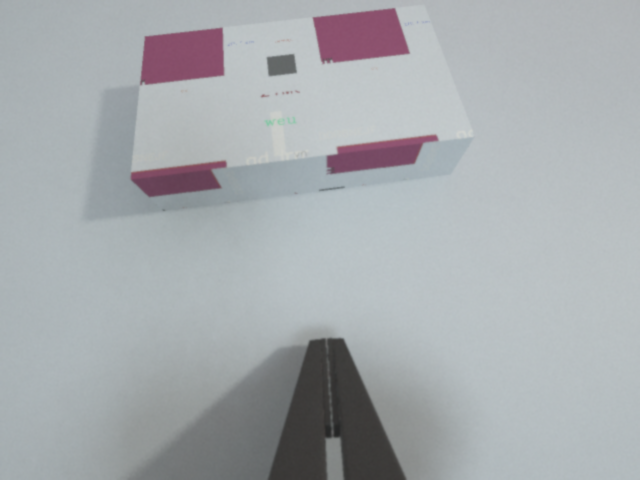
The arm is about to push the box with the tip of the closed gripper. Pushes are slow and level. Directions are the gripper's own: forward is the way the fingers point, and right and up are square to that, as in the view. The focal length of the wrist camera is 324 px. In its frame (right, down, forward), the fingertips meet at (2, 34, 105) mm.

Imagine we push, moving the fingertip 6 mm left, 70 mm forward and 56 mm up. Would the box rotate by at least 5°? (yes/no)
no
